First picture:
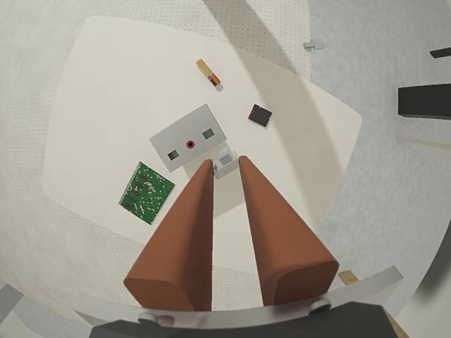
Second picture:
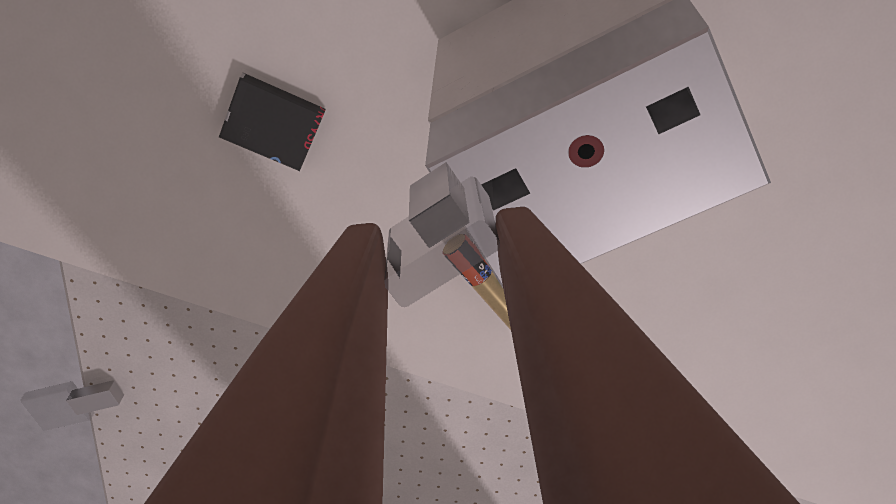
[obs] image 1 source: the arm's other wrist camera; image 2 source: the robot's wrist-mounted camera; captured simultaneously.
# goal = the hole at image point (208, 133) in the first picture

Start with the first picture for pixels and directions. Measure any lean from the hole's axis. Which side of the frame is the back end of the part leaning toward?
Left
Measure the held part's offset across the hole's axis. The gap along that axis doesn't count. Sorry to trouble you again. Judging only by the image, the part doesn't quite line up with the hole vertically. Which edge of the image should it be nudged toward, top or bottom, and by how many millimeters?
Top, 14 mm
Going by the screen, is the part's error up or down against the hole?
The error is down on the screen.
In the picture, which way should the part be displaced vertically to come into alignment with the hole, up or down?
Up
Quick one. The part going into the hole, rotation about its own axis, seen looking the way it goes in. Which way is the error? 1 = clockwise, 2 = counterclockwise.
2
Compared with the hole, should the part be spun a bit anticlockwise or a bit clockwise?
clockwise
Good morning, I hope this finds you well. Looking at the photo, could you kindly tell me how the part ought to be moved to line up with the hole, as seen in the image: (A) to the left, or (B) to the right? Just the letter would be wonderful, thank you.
A
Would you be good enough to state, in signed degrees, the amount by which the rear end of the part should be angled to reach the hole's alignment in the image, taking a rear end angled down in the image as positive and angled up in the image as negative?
-11°
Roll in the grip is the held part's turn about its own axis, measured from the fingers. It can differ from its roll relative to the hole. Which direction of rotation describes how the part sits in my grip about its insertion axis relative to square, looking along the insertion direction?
Counterclockwise
